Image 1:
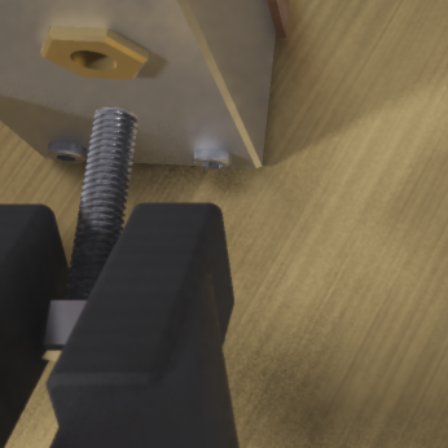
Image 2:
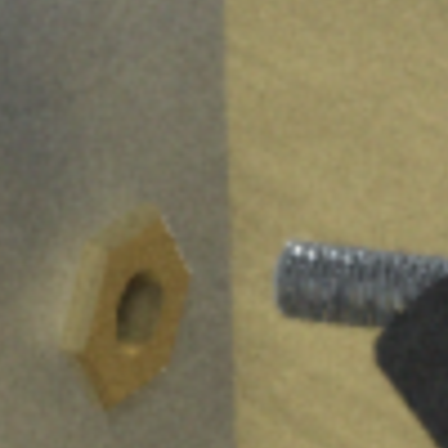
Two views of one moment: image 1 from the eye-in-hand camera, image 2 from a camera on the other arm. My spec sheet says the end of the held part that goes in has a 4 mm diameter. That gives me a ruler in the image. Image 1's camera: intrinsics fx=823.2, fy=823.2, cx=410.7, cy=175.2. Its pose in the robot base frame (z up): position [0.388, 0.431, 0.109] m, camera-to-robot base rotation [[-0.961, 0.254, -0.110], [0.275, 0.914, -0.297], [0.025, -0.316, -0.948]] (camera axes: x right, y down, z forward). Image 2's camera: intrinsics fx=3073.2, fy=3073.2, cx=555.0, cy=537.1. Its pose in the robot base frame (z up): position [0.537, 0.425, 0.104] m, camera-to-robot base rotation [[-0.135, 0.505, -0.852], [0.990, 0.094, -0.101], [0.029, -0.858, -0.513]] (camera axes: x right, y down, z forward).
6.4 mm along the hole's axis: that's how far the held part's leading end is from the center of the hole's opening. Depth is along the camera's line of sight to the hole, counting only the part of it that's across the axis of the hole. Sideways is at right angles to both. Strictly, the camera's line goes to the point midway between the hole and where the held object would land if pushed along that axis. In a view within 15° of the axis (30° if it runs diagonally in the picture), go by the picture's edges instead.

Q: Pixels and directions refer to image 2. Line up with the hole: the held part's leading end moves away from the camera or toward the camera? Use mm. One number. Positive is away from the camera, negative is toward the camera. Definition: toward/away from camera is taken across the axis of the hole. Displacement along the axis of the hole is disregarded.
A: -2.4
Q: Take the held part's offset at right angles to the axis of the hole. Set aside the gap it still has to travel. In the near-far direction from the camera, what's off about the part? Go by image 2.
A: It's too far from the camera.
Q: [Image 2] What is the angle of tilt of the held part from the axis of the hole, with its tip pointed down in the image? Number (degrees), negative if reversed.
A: +7
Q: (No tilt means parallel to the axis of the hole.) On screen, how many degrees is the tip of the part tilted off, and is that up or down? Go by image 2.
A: 7°, down
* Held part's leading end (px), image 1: [116, 116]
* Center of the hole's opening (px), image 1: [93, 60]
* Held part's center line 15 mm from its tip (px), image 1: [93, 272]
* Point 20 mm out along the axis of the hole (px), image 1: [56, 263]
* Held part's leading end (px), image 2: [290, 278]
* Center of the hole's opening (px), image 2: [139, 311]
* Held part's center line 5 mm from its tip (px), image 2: [382, 289]
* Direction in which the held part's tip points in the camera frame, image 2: [-0.92, -0.14, 0.37]
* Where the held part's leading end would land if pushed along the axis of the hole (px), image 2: [179, 250]
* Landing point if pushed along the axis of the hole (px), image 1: [127, 54]
